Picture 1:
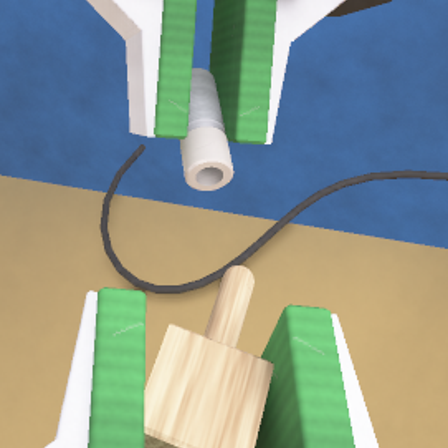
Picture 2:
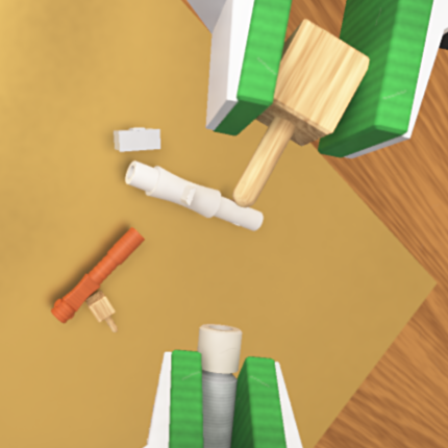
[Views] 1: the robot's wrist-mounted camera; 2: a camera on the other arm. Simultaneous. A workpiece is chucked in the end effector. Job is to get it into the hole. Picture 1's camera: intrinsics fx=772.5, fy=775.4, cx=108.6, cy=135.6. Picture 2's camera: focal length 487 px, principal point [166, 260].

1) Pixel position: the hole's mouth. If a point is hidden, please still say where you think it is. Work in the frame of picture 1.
[209, 176]
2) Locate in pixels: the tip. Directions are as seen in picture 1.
[241, 269]
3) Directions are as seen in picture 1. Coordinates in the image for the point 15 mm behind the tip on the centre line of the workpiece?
[213, 362]
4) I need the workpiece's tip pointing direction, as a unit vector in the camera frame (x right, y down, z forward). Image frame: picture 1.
[0.35, -0.63, 0.70]
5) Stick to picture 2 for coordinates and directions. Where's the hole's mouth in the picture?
[220, 327]
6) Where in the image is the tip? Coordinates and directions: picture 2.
[239, 206]
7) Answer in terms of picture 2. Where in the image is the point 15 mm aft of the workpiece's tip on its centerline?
[281, 128]
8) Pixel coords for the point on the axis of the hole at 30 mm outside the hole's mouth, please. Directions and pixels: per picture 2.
[237, 165]
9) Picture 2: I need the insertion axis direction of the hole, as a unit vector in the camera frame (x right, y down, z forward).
[-0.09, 0.99, 0.04]
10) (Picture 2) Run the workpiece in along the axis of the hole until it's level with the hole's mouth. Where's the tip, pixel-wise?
[226, 334]
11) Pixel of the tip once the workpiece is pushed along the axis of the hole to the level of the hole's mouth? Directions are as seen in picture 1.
[218, 150]
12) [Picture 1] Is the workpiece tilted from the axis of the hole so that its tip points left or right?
right
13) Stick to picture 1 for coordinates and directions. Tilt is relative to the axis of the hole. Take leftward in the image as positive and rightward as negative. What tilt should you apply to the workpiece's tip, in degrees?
22°
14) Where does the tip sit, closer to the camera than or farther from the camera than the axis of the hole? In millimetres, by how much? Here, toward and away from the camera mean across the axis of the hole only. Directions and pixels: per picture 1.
5.7 mm closer
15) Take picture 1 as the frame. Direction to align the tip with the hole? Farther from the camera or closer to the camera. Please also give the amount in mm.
5.7 mm farther
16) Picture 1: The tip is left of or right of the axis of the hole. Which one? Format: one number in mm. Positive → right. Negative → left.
2.1
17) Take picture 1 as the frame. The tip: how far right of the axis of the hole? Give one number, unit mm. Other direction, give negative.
2.1
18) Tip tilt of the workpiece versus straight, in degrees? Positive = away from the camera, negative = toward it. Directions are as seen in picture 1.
+9°
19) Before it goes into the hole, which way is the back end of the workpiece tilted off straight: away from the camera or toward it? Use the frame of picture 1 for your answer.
The back end is tilted 9° toward the camera.
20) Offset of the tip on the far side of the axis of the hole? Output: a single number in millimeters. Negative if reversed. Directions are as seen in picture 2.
-6.0
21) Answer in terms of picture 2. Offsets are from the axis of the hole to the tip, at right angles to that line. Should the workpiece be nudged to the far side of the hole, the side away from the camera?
Yes
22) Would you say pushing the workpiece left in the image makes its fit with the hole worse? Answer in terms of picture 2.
No
